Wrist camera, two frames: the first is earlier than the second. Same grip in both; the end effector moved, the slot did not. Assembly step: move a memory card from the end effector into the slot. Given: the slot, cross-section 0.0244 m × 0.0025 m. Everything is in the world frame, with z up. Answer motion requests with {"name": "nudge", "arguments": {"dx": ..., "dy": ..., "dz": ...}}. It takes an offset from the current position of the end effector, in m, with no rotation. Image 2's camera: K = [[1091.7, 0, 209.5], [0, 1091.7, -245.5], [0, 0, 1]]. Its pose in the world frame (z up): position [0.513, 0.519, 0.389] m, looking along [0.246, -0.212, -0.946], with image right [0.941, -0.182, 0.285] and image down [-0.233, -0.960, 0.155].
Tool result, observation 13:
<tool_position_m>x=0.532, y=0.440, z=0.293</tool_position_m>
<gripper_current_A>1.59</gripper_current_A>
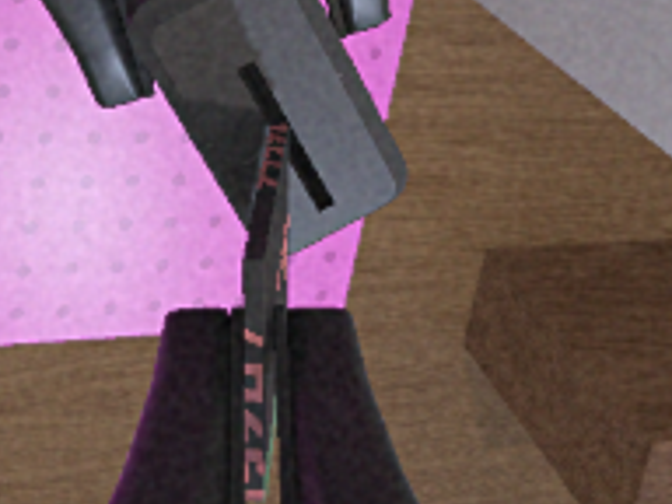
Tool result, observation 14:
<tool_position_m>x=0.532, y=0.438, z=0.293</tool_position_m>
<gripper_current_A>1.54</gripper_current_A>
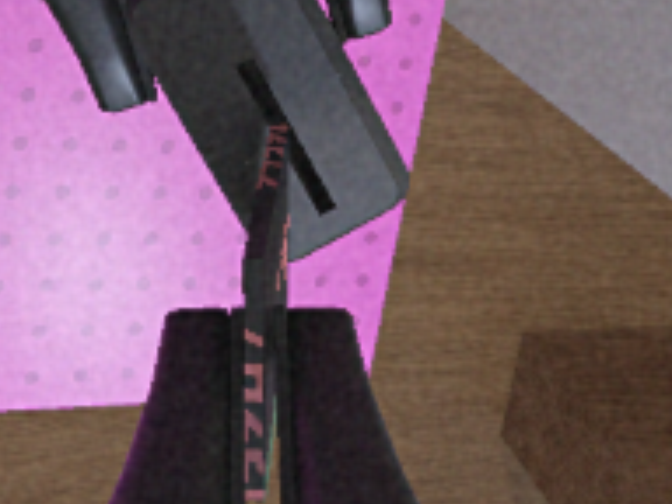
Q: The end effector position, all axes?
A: x=0.532, y=0.438, z=0.293

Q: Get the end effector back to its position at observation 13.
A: {"name": "nudge", "arguments": {"dx": 0.000, "dy": 0.002, "dz": 0.000}}
